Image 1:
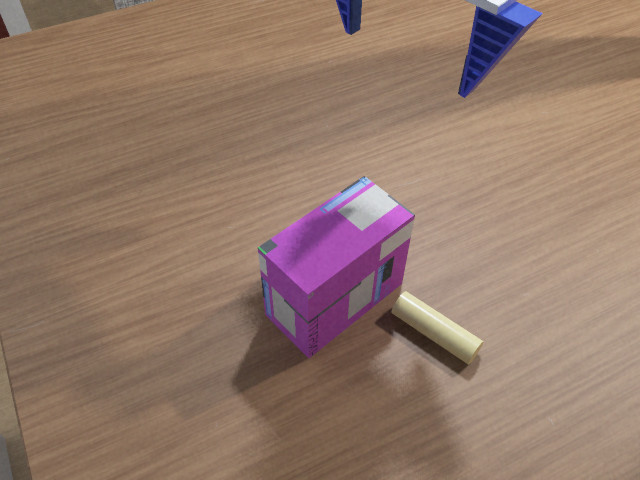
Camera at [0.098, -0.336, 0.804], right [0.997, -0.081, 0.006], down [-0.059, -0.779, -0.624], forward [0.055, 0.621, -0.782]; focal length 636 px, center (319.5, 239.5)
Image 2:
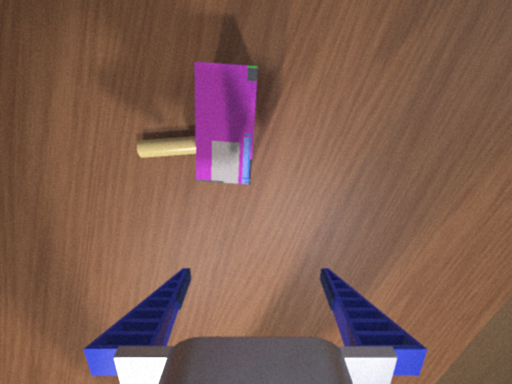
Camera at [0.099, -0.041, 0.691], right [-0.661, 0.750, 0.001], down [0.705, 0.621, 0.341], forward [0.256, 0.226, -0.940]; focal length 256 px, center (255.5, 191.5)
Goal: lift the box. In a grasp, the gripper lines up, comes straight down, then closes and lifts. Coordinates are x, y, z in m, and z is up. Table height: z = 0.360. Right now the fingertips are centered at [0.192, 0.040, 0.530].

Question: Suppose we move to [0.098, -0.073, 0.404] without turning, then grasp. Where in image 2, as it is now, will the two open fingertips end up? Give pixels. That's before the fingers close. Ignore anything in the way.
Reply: [185, 75] and [280, 75]

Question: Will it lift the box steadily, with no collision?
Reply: Yes

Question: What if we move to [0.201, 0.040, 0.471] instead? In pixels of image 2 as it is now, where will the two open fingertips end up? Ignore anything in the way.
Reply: [200, 240] and [299, 240]

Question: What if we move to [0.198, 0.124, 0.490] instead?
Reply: [266, 297] and [365, 297]
